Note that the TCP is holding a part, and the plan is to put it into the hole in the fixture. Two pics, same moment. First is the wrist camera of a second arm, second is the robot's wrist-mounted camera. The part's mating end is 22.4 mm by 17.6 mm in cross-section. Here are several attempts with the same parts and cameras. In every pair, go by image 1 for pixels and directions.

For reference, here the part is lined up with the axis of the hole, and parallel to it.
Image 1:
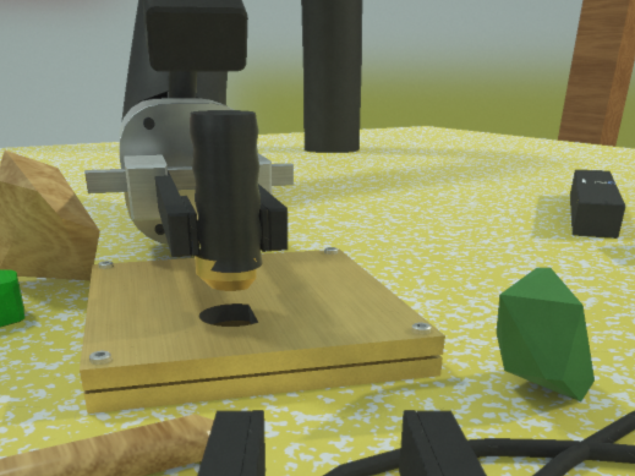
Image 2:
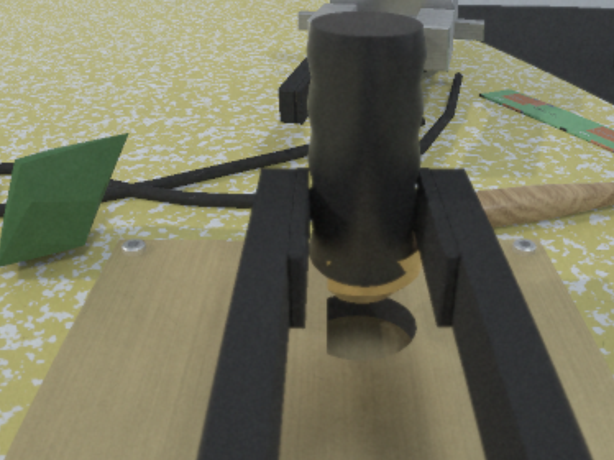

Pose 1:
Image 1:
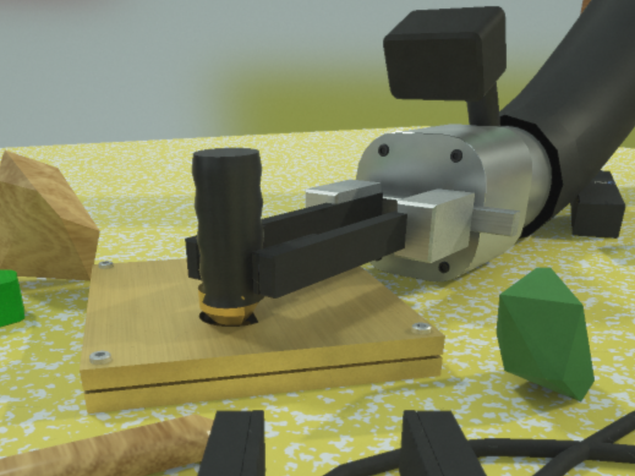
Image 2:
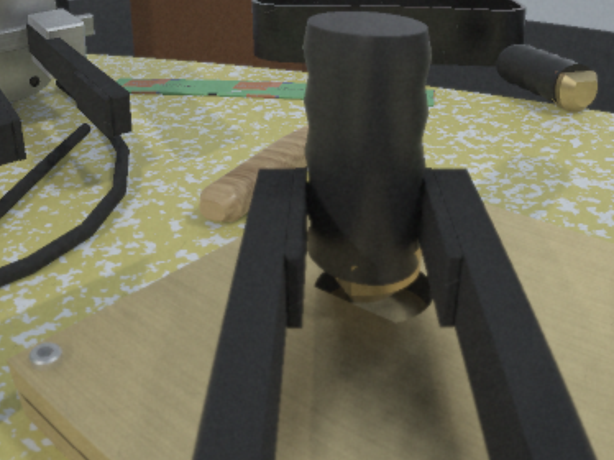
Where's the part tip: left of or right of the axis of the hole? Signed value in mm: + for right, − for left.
0
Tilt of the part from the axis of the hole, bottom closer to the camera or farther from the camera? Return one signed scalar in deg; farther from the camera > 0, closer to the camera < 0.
0
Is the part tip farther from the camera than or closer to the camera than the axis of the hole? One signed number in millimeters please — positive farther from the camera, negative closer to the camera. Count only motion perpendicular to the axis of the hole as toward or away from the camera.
-3
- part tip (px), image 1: [235, 317]
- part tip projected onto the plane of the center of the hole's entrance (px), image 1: [235, 317]
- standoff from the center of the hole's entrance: 0 mm

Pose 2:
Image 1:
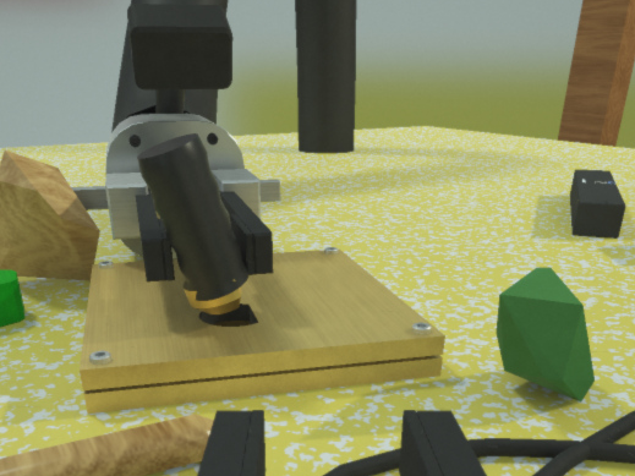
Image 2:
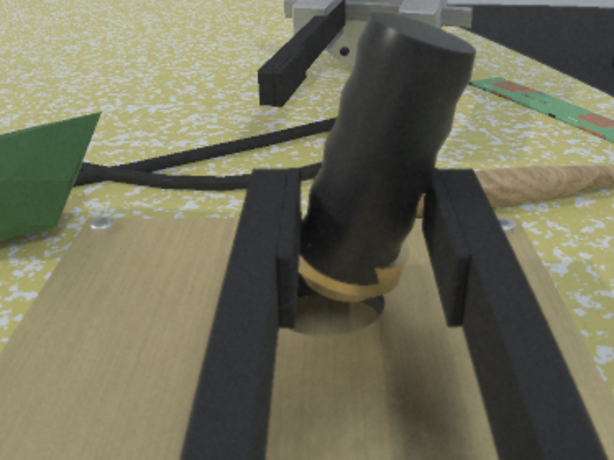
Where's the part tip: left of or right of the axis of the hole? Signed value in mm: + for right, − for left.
-2
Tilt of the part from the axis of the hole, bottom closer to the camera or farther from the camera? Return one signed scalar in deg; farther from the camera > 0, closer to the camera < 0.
3
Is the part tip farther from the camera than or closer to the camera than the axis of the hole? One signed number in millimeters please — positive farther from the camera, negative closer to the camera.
-1
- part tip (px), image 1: [227, 304]
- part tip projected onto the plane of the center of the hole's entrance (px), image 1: [228, 316]
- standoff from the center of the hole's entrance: 4 mm

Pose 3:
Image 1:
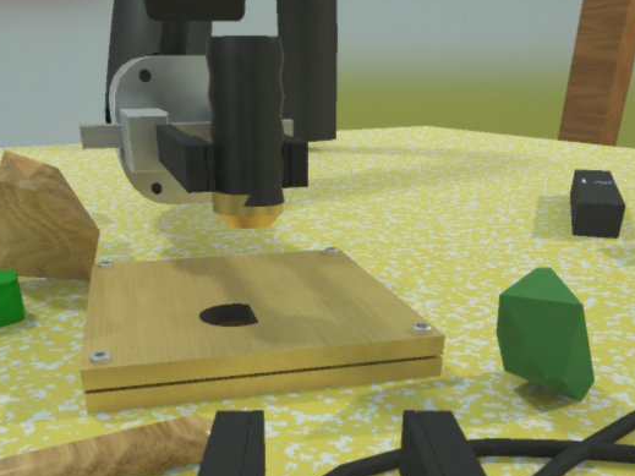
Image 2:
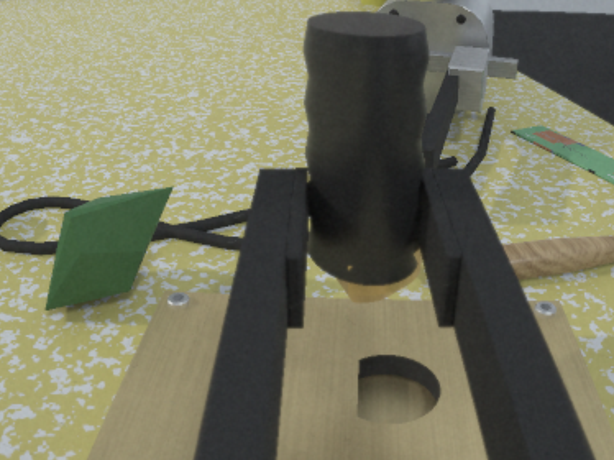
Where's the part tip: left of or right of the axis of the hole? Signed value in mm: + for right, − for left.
6
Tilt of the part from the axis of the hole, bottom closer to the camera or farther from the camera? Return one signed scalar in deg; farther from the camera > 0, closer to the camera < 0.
0
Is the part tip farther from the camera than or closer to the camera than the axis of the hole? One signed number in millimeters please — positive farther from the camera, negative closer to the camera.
2
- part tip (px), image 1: [249, 223]
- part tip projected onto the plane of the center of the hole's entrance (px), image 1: [253, 311]
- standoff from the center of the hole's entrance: 28 mm

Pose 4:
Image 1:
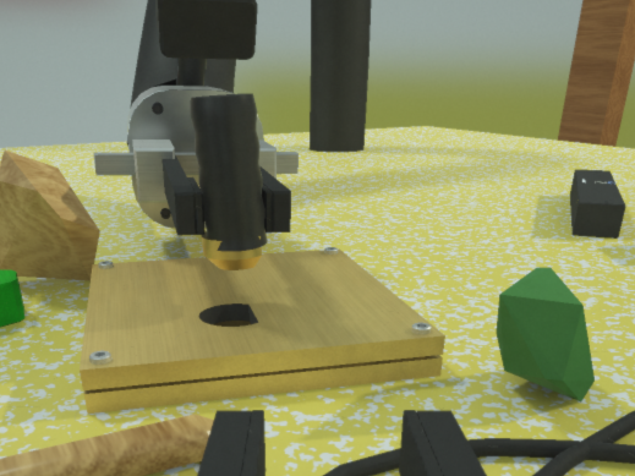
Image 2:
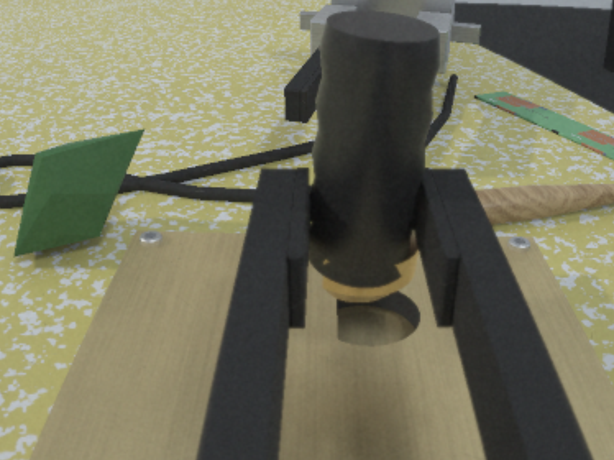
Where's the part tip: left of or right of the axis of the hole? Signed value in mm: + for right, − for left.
3
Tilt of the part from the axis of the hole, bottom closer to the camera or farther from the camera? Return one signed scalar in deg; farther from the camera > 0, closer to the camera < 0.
-1
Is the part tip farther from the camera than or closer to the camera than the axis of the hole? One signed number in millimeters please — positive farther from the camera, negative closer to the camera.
9
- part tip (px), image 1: [239, 264]
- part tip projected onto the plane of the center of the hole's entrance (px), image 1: [241, 305]
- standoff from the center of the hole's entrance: 14 mm
